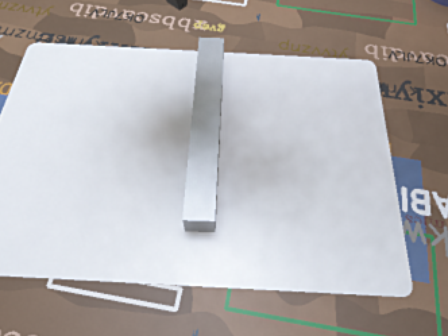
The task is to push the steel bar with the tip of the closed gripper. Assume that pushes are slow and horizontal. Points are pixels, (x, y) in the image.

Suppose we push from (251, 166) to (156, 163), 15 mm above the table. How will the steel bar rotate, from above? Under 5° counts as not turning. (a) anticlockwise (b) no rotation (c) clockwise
c
